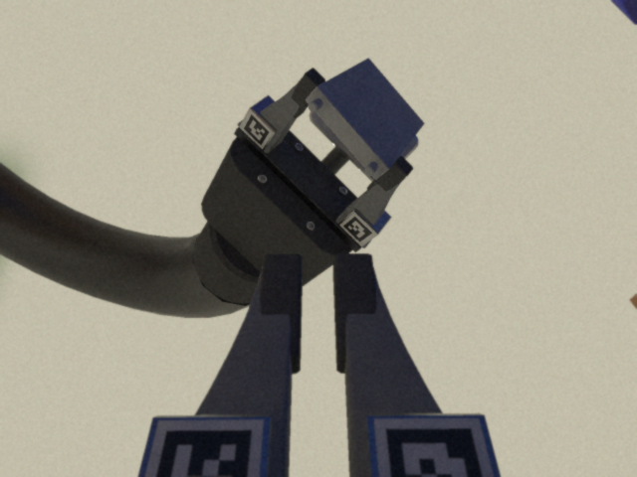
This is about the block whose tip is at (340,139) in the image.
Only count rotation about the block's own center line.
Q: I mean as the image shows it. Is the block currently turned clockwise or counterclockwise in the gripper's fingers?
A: Clockwise
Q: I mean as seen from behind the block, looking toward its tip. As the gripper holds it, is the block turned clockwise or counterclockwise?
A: Counterclockwise
